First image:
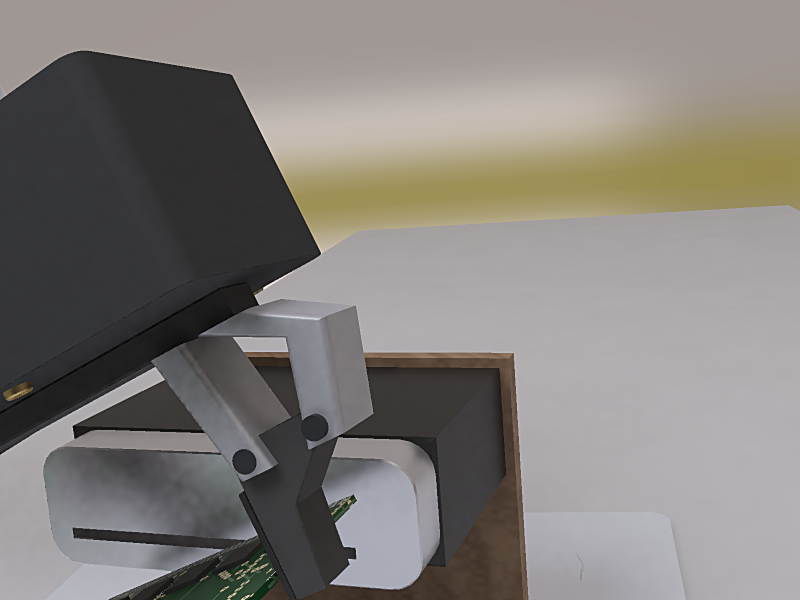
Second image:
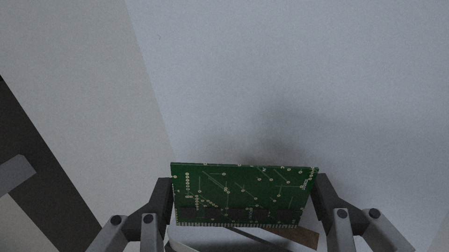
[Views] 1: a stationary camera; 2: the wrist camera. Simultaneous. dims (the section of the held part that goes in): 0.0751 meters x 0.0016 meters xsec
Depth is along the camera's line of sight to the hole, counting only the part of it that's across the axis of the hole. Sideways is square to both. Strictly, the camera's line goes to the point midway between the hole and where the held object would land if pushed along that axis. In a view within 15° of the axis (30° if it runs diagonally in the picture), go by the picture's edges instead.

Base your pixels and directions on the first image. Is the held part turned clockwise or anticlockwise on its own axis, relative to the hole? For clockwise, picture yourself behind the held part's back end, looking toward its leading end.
anticlockwise

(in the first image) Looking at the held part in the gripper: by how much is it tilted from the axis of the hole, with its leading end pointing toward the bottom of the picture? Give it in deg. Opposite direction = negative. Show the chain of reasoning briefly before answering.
Leading end at (225, 552)
10 mm back along its center line: (202, 573)
If it were straight, that would be at (203, 571)
The difference has a component of 0.1 px toward the bottom of the picture
At about 4.61 px/mm, that's 0.1 / 4.61 = 0.0 mm
Its back end leans asin(0.0 / 10) = 0° that way
Answer: 0

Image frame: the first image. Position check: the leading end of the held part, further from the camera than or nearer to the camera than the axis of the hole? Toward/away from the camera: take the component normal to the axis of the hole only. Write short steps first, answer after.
The first image: leading end at (225, 552), hole at (207, 542)
The second image: leading end at (237, 226), hole at (252, 237)
Let g be the gap along the axis, d the offset away from the first image's camera, and s the offset downward in the first image
s ≈ 4.5 mm
In the first image it looks -1.8 mm out along the axis: 0.62 g + 0.79 d - 0.01 s = -1.8
In the second image it looks -10.4 mm across the axis (right is positive): 0.9 d - 0.43 s = -10.4
Solving: g = 9.2 mm, d = -9.4 mm
Answer: nearer

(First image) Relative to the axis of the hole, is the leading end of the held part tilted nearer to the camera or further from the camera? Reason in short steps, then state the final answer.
Leading end at (225, 552)
10 mm back along its center line: (202, 573)
If it were straight, that would be at (203, 571)
The difference has a component of 2.1 px further from the camera
At about 3.73 px/mm, that's 2.1 / 3.73 = 0.6 mm
Its back end leans asin(0.6 / 10) = 3° that way, so its leading end points nearer to the camera
Answer: nearer
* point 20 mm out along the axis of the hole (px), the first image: (162, 579)
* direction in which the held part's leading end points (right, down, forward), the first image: [0.36, -0.23, 0.90]
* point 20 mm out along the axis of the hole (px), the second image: (254, 219)
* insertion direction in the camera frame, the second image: [-0.01, 0.81, 0.59]
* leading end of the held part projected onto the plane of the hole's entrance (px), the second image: (236, 234)
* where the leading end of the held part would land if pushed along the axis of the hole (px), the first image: (244, 536)
